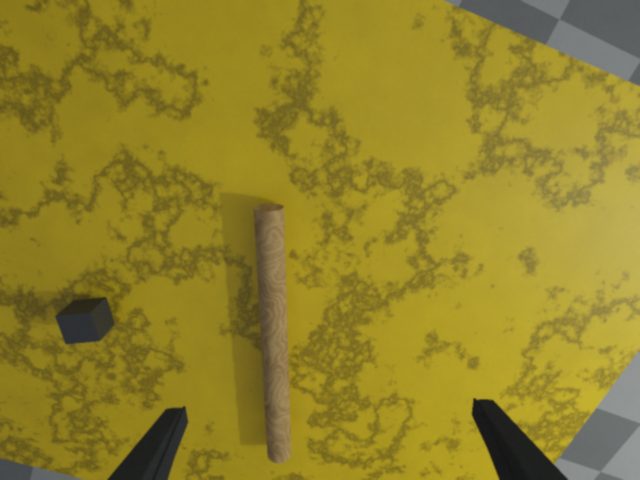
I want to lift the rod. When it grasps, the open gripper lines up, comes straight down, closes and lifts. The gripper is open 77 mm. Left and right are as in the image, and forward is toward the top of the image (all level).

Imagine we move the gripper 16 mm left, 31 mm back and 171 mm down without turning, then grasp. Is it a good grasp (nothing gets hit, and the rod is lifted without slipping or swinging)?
Yes

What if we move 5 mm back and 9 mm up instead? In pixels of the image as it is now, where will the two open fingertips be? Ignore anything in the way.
(179, 453) and (481, 446)

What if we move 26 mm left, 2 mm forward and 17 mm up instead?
(52, 462) and (387, 453)

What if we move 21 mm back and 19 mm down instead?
(211, 422) and (444, 416)

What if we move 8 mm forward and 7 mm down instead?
(190, 373) and (466, 366)

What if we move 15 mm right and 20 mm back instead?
(246, 468) and (515, 461)

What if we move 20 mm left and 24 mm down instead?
(145, 360) and (384, 353)
